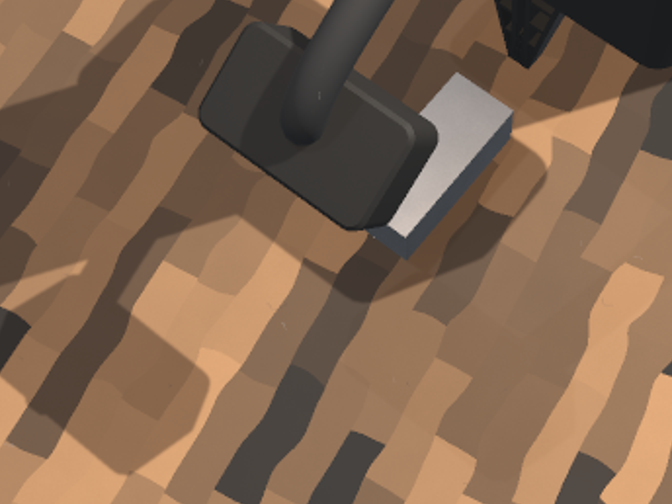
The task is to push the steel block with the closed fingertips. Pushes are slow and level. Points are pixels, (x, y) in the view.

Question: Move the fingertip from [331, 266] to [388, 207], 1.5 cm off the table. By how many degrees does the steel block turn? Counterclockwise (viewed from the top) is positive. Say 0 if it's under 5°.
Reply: 0
